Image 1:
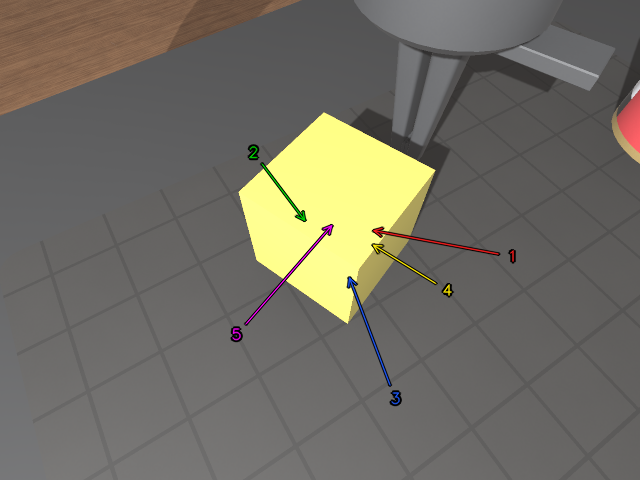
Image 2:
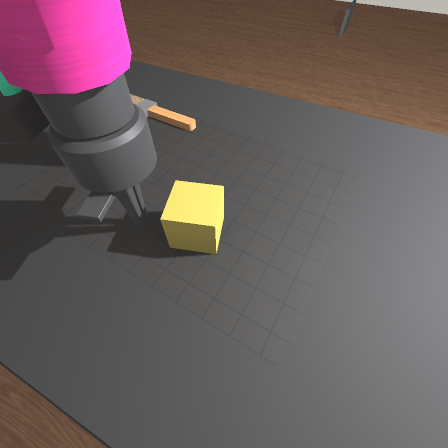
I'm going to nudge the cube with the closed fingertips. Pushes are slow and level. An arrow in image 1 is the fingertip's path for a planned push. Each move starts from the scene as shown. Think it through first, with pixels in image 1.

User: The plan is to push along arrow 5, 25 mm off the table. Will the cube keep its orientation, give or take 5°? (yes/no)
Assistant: Center of mass: (336, 220)
Path: (246, 324) to (331, 225)
Looking along the push, its line passes 1 mm left of the center of mass.
That leaves almost no lever to turn it.
Answer: yes

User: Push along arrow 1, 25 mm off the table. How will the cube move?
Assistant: Center of mass: (336, 220)
Path: (498, 254) to (373, 230)
Looking along the push, its line passes 1 mm left of the center of mass.
That leaves almost no lever to turn it.
Answer: It slides along with almost no turn.
